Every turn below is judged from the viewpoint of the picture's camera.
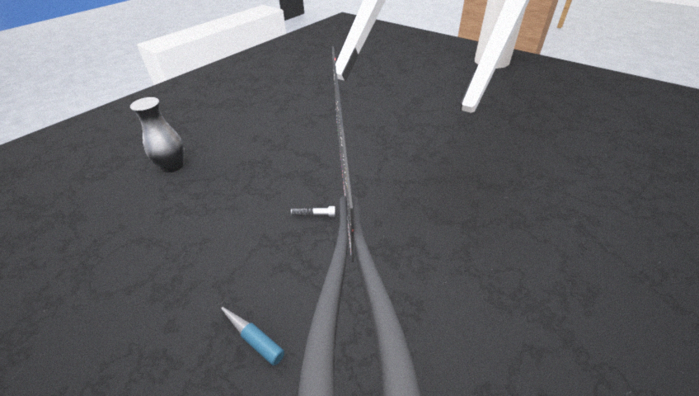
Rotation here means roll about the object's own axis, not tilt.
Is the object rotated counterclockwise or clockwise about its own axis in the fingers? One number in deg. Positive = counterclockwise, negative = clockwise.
2.4
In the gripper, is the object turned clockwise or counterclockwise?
counterclockwise
